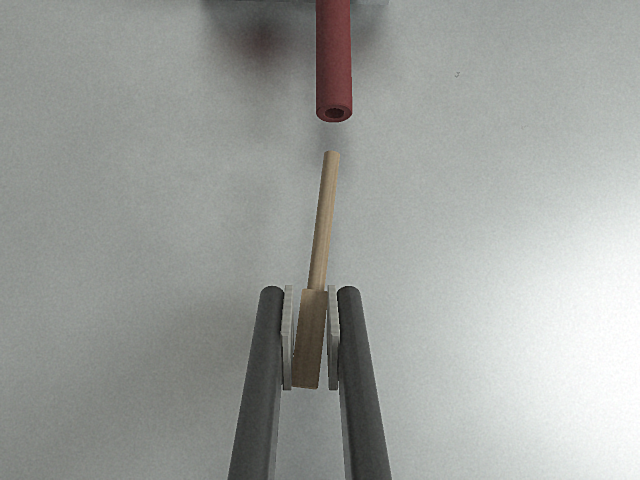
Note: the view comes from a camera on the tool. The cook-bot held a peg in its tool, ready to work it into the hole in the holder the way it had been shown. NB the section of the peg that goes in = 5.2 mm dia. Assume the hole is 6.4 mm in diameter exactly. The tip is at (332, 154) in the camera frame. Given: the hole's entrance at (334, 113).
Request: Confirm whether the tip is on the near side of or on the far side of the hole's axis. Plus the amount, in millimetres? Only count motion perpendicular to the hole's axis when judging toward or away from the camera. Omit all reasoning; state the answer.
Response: 1.4 mm to the far side
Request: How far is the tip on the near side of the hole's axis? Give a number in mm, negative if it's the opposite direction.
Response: -1.4
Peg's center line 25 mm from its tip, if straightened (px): (332, 228)
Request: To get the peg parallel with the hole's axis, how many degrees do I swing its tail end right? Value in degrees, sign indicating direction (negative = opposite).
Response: 7
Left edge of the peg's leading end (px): (324, 153)
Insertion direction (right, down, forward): [0.00, -0.97, 0.26]
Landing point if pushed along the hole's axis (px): (331, 116)
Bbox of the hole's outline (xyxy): [324, 108, 344, 118]
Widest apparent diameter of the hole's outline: 19 px
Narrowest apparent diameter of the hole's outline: 10 px
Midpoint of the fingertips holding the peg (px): (310, 311)
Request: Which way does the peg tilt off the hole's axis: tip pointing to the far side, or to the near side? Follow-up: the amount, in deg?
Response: 2° to the far side
